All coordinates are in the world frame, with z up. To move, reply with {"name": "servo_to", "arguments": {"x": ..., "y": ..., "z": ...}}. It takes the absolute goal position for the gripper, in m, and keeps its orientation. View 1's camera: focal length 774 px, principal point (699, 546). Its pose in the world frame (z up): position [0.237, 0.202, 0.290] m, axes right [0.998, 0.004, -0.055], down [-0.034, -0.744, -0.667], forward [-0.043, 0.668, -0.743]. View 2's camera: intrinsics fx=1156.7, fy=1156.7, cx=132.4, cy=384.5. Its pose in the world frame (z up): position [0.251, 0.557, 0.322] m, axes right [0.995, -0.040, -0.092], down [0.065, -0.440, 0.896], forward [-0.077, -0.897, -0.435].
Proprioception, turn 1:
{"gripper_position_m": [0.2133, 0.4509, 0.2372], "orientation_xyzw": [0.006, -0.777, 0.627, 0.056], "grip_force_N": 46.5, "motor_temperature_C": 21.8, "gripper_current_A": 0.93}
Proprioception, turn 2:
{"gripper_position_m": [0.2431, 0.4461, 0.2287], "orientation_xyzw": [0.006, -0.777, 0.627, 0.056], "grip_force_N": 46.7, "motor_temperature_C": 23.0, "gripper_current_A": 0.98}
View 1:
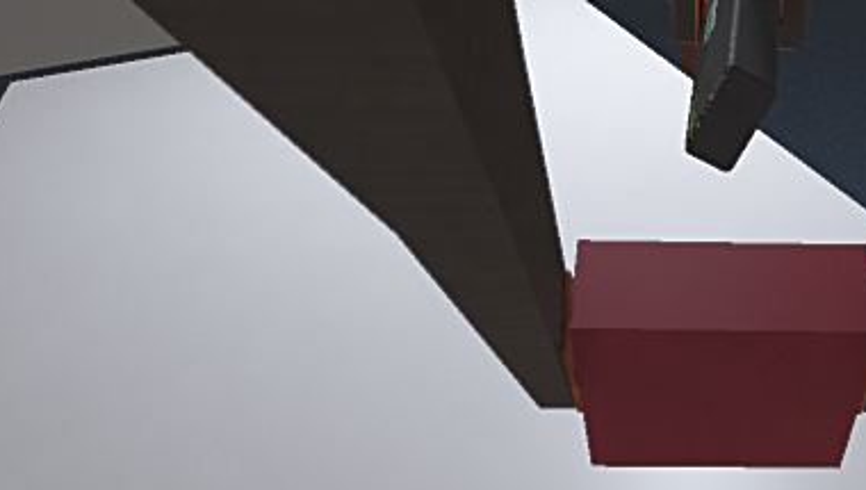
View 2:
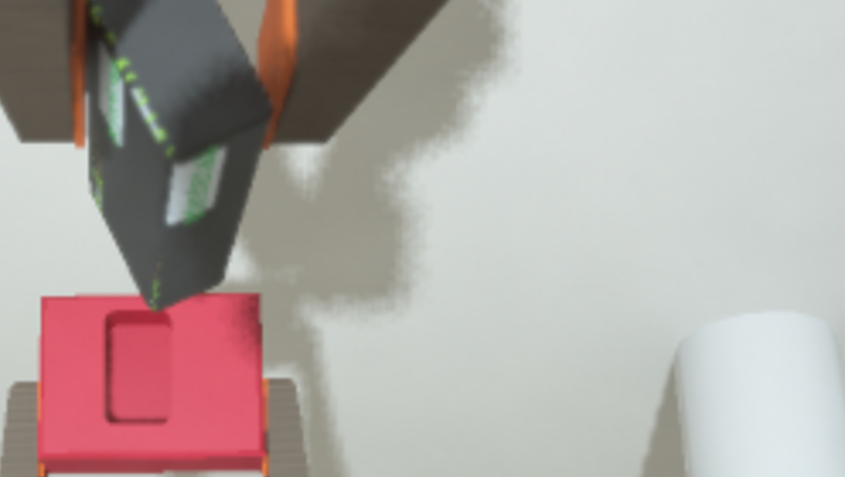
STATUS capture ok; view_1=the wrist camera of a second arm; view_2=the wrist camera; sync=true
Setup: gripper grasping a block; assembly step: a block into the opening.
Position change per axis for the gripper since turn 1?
[0.0298, -0.0048, -0.0085]

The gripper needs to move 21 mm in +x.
{"name": "servo_to", "arguments": {"x": 0.2641, "y": 0.4461, "z": 0.2287}}
